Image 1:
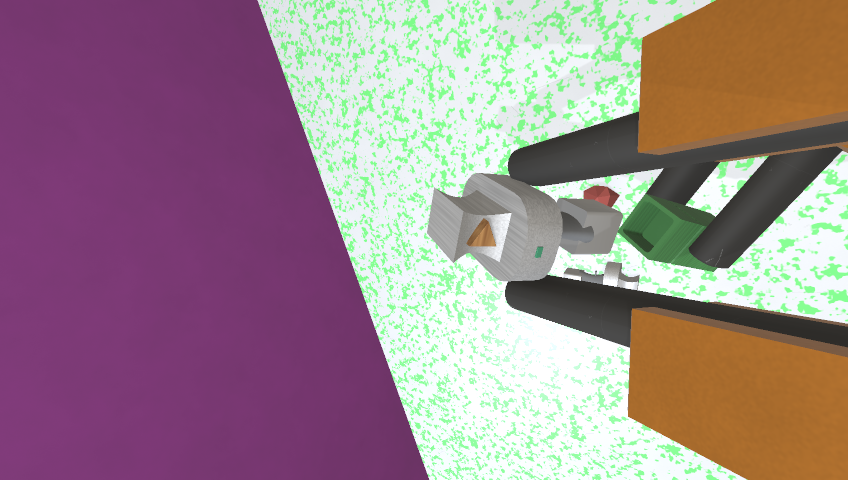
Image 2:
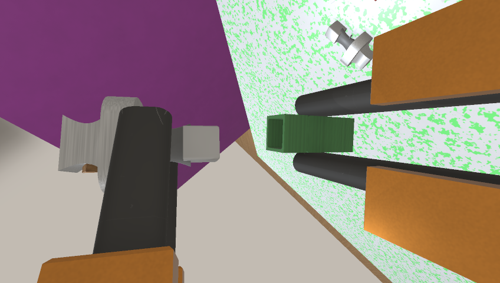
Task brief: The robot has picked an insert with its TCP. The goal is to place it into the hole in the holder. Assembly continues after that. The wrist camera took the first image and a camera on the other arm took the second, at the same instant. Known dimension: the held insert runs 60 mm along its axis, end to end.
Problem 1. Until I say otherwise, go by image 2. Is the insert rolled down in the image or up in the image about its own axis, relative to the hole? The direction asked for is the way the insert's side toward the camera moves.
up
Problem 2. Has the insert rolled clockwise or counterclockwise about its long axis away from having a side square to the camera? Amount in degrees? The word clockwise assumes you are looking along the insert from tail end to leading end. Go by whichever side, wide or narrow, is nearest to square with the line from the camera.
counterclockwise, 9°
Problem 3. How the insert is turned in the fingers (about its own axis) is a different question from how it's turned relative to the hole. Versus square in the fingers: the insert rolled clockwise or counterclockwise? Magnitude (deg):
clockwise, 22°
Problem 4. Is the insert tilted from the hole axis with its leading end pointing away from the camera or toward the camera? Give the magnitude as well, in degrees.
toward, 9°
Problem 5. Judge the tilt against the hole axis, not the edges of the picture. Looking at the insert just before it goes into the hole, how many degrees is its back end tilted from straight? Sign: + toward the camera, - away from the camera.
-9°
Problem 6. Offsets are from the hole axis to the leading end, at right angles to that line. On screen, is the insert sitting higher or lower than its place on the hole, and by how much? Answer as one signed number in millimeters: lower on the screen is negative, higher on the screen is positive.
-6 mm
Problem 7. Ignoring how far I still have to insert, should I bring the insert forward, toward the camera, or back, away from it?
I should bring it forward.
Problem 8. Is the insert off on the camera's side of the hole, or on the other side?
the other side
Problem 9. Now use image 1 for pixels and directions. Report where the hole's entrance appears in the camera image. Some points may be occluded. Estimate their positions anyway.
[646, 226]
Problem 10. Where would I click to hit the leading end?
[601, 226]
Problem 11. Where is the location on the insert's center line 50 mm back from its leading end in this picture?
[473, 223]
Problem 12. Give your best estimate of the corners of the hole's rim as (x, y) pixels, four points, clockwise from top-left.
[645, 198], [675, 220], [647, 254], [621, 230]
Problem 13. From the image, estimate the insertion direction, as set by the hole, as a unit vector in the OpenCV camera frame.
[0.88, 0.13, 0.45]
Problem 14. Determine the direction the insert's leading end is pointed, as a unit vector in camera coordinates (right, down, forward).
[0.93, -0.01, 0.37]
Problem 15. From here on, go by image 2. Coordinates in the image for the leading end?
[217, 144]
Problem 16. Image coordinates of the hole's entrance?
[274, 133]
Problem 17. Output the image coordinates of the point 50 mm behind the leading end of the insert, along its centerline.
[97, 145]
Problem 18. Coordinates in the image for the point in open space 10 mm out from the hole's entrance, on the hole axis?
[257, 132]
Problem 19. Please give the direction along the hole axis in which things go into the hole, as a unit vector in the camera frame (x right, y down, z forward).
[0.92, 0.00, 0.40]
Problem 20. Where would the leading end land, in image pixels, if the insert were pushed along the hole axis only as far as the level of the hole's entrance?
[272, 144]
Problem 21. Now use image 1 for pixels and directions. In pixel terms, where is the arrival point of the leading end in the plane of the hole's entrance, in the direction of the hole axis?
[655, 238]
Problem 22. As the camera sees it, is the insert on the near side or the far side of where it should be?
the near side
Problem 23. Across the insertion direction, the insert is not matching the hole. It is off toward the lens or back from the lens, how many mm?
Toward the lens, 5 mm.
